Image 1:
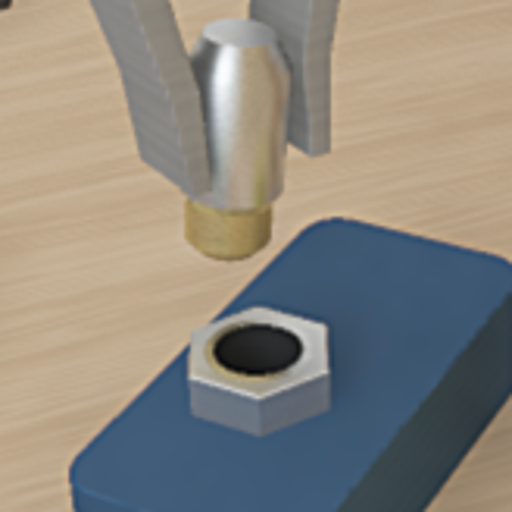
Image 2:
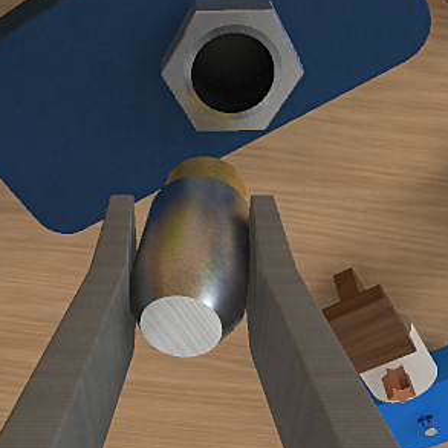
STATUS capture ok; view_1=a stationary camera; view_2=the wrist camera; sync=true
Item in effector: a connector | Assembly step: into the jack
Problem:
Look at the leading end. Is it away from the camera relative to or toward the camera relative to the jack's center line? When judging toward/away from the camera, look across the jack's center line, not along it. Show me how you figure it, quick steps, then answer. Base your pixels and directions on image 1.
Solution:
Image 1: leading end at (226, 246), jack at (258, 349)
Image 2: leading end at (206, 186), jack at (232, 74)
Let g be the gap along the axis, d the offset away from image 1's camera, and s the offset to the right in image 1
s ≈ -5.1 mm
In image 1 it looks 21.1 mm out along the axis: 0.82 g + 0.57 d = 21.1
In image 2 it looks -9.5 mm across the axis (right is positive): -0.62 d - 0.79 s = -9.5
Solving: g = 10.6 mm, d = 21.8 mm
=> away
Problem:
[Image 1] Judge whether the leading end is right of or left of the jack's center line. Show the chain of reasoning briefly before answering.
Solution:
Leading end at (226, 246), jack at (258, 349)
Gap along the axis ≈ 10.5 mm
Pushed straight in, it lands at (229, 290)
Its miss has a component of 25.3 px left
Scale that way ≈ 4.99 px/mm
Offset = 25.3 / 4.99 = 5.1 mm
=> left
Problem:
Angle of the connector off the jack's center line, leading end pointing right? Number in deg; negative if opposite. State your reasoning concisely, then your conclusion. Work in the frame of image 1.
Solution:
Leading end at (226, 246)
30 mm back along its center line: (235, 110)
If it were straight, that would be at (218, 114)
The difference has a component of 16.7 px right
At about 5.13 px/mm, that's 16.7 / 5.13 = 3.3 mm
Its rear end leans asin(3.3 / 30) = 6° that way, so its leading end points left
=> -6
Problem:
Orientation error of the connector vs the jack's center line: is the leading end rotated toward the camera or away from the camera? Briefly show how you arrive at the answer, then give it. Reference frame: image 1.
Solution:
If it were straight, the connector would be seen about 58° from end-on
It's seen about 61° from end-on
Its rear end leans 61 - 58 = 3° away from the camera, so its leading end points toward the camera
=> toward
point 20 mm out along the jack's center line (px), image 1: (253, 263)
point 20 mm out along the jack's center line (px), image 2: (238, 114)
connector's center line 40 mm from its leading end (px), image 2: (185, 303)
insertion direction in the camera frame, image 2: [0.00, -0.61, 0.79]
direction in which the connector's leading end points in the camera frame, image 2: [0.12, -0.60, 0.79]
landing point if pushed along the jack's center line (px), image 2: (205, 162)
